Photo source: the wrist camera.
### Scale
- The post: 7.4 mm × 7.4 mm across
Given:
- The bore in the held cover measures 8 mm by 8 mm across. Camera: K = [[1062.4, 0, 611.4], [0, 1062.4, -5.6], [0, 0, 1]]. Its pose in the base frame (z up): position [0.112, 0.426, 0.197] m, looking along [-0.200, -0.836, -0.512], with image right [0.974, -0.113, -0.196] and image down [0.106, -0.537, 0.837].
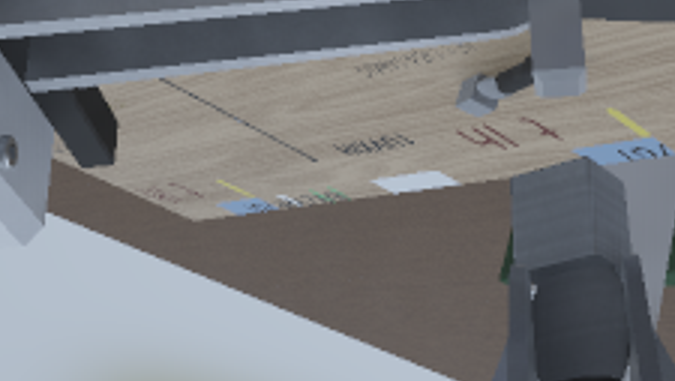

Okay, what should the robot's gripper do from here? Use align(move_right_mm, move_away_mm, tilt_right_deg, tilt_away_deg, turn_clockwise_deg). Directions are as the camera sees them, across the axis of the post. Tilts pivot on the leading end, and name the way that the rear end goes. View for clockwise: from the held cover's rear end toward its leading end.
align(0.0, -12.2, 0, 0, 26)
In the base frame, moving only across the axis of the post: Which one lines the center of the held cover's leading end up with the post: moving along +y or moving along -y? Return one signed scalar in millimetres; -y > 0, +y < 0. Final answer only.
-12.1
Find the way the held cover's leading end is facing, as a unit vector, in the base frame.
[-0.29, 0.02, -0.96]
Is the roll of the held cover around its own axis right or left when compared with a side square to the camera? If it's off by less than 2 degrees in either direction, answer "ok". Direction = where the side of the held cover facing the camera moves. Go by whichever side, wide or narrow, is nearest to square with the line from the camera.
Left
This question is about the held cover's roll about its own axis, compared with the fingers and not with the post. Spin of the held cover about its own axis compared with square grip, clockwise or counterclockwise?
Counterclockwise
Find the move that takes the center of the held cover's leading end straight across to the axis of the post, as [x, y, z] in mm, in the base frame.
[1.4, 12.1, -0.1]
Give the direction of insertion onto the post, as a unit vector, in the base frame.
[-0.29, 0.02, -0.96]
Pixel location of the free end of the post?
(560, 88)
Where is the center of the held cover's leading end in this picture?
(567, 179)
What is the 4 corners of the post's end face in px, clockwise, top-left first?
(542, 82), (578, 79), (578, 95), (543, 98)
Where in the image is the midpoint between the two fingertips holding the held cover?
(576, 287)
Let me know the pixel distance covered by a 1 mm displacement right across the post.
7.1
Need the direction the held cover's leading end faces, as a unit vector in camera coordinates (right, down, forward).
[-0.10, -0.84, 0.53]
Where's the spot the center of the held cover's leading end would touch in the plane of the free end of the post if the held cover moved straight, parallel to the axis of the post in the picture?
(563, 125)
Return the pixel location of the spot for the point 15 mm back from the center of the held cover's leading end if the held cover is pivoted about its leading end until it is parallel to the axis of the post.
(575, 280)
